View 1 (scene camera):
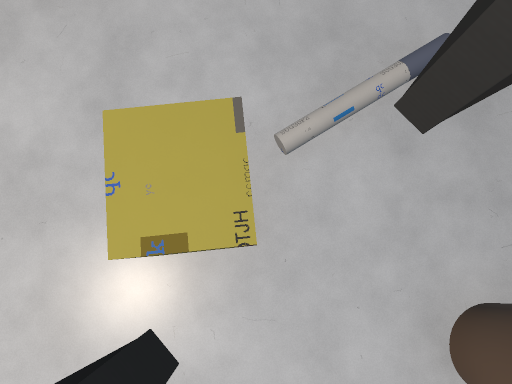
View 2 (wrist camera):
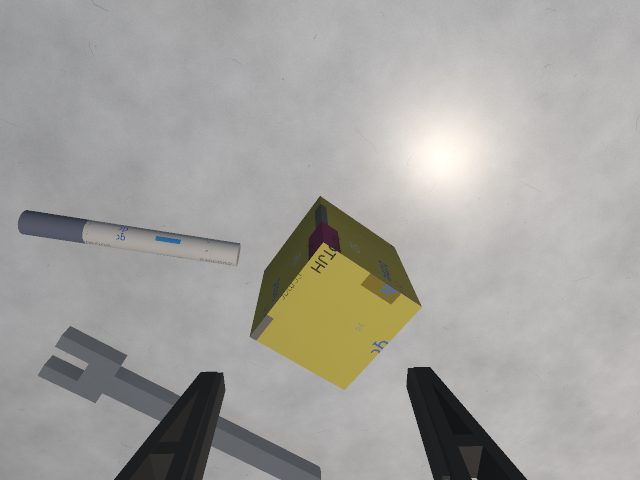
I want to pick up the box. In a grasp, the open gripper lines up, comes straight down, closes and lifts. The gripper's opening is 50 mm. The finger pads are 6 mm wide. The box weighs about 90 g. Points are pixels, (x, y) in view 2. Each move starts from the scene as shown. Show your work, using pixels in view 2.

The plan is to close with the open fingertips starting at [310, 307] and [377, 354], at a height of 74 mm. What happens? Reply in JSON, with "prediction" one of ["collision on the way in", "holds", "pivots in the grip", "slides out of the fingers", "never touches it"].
Way in: a finger hits the box at [305, 315].
Answer: {"prediction": "collision on the way in"}

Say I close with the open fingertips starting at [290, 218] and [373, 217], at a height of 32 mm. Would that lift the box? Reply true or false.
Way in: clear.
The fingers overlap it by 48 mm from their tips.
They meet a corner or a slope.
That's too steep for friction to hold.
Answer: false
